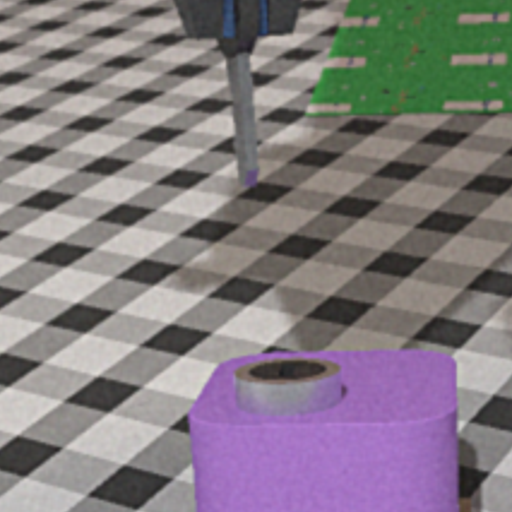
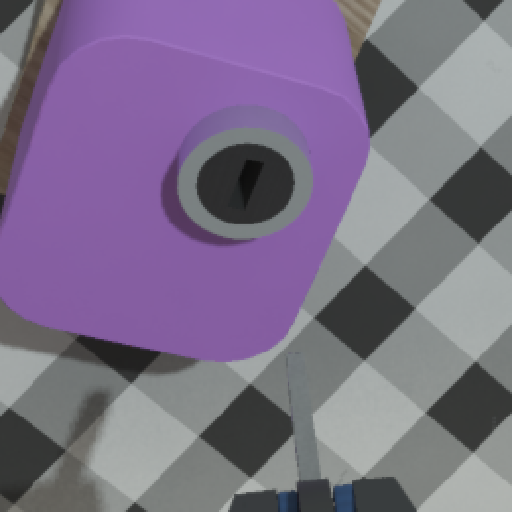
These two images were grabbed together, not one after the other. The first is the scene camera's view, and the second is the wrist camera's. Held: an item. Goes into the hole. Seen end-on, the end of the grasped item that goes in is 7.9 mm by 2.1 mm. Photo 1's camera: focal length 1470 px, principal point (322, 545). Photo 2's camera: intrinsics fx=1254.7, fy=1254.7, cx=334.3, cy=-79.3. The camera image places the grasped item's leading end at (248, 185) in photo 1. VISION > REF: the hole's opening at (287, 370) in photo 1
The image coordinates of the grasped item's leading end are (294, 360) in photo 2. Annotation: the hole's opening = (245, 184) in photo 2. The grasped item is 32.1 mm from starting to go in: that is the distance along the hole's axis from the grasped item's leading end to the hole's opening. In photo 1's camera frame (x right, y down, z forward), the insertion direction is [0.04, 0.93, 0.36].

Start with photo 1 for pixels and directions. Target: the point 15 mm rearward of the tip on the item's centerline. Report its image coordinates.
(240, 93)

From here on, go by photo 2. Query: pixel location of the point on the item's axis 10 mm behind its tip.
(302, 426)

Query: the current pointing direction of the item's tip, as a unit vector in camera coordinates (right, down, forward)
[-0.12, -0.41, 0.90]

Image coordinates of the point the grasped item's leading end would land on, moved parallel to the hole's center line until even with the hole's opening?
(278, 195)

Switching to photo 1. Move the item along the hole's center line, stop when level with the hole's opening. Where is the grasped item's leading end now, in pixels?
(259, 370)

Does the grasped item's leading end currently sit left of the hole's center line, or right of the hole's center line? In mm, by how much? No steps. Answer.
5 mm left

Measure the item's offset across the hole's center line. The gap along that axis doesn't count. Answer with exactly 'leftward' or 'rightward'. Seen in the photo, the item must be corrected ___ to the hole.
rightward

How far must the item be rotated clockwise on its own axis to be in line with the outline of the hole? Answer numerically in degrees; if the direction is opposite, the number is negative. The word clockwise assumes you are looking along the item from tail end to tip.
24

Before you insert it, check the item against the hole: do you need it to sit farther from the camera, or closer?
Closer

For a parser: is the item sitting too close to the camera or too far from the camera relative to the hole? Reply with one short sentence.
It is too far from the camera.

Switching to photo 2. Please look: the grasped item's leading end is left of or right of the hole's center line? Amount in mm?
4 mm right
